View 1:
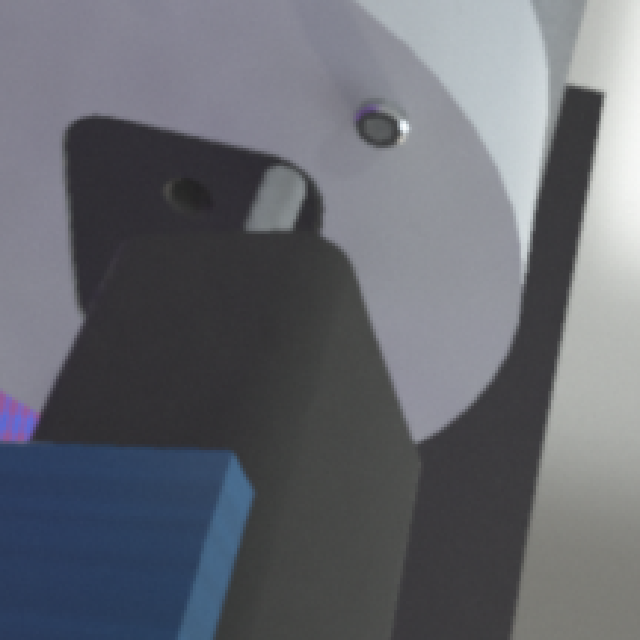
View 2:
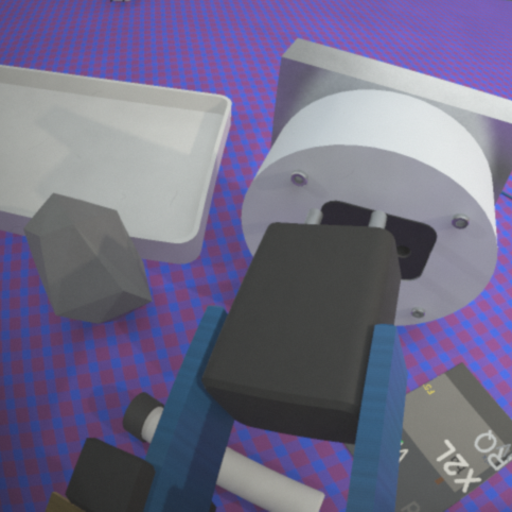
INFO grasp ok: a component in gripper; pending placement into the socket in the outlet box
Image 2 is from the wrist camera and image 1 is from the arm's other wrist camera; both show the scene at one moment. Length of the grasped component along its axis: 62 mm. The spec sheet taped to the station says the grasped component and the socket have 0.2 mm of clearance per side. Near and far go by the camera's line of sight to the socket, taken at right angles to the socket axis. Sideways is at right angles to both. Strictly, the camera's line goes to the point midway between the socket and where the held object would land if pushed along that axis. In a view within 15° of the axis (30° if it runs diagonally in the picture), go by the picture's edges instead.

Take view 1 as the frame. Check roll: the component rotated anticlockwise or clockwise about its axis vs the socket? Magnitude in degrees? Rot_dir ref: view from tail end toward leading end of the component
19° anticlockwise

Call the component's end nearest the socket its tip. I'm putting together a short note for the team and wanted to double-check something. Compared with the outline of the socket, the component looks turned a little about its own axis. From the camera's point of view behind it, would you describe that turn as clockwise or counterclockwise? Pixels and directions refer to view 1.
Counterclockwise

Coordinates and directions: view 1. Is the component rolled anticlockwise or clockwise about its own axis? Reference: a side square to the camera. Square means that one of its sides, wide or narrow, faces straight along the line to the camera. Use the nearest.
Anticlockwise

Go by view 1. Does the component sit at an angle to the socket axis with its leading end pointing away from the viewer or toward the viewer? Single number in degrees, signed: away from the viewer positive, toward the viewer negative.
+1

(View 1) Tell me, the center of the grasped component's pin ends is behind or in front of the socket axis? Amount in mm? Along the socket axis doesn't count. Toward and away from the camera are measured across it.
12.8 mm in front

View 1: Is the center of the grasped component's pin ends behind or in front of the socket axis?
In front

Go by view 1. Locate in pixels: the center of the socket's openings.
(189, 260)

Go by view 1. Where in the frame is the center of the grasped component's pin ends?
(310, 253)

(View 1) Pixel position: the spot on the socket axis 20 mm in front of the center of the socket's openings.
(134, 396)

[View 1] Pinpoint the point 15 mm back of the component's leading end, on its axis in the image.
(276, 359)

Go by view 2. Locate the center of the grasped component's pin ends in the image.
(347, 214)

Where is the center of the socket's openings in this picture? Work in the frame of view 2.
(373, 244)

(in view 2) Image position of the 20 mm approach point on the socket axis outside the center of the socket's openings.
(363, 294)

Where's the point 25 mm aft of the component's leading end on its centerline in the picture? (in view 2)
(326, 281)

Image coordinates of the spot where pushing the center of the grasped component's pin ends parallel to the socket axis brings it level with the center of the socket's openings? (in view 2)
(349, 204)

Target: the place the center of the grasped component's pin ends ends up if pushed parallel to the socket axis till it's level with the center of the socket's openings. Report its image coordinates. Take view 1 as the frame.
(319, 225)

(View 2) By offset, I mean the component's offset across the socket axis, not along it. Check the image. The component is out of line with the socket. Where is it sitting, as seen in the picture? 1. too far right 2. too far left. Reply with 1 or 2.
2

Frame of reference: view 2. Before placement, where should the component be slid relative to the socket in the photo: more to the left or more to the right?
It should be slid more to the right.

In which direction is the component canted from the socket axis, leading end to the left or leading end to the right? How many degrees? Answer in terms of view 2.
1° right
